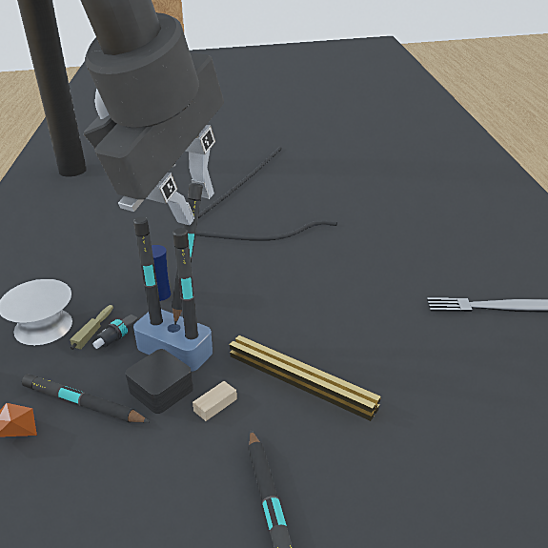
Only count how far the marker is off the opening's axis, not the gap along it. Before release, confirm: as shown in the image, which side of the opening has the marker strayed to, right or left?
Right
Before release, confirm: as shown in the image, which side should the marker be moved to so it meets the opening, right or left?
Left
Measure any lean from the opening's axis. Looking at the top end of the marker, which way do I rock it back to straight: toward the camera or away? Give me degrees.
Toward the camera, 15°
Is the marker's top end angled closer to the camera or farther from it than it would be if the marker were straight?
It's angled farther from the camera.
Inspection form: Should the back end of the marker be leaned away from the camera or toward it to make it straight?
The back end should be leaned 15° toward the camera.
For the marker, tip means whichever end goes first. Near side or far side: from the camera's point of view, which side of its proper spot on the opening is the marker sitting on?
Far side
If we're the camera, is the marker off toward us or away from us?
away from us
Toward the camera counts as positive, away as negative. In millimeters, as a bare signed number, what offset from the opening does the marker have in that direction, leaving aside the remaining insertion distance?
-4.2
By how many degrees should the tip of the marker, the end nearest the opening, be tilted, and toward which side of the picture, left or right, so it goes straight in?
15° to the right
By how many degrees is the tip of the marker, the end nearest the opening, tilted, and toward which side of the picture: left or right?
15° to the left
